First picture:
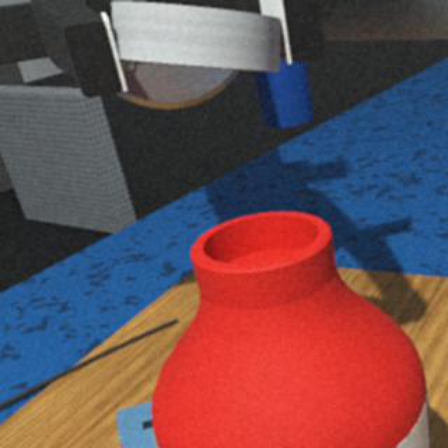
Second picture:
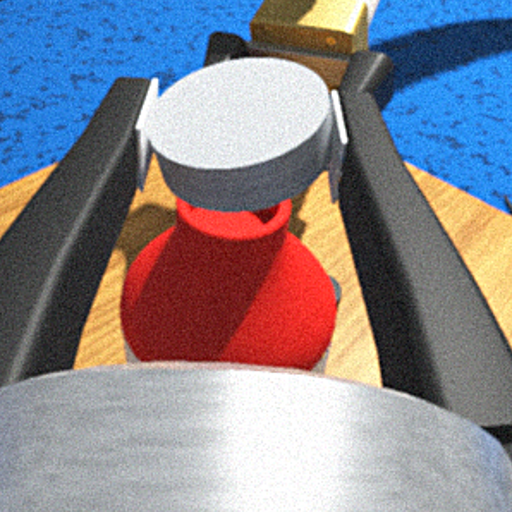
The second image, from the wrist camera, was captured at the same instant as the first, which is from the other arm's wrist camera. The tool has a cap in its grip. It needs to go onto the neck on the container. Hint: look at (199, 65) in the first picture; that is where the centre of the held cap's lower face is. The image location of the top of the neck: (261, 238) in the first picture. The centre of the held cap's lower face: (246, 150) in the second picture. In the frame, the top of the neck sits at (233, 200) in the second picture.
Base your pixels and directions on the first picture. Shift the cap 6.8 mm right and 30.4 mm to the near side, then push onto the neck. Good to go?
No. Tilt the cap's tail end 11.9 degrees left and 7.8 degrees to the near side, pivoting on its bottom. Then make that move, and push it straight on.
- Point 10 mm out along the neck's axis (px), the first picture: (254, 202)
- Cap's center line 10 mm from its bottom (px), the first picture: (198, 25)
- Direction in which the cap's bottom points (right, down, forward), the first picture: [-0.08, 0.93, 0.36]
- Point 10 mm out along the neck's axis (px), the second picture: (234, 175)
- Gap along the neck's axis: 39.9 mm
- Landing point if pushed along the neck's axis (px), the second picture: (238, 267)
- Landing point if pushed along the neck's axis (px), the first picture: (229, 203)
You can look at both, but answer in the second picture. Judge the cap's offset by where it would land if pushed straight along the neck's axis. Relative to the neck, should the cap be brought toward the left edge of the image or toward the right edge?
It should be brought toward the left edge.
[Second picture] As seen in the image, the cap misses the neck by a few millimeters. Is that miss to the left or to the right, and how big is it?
To the right, 2.7 mm
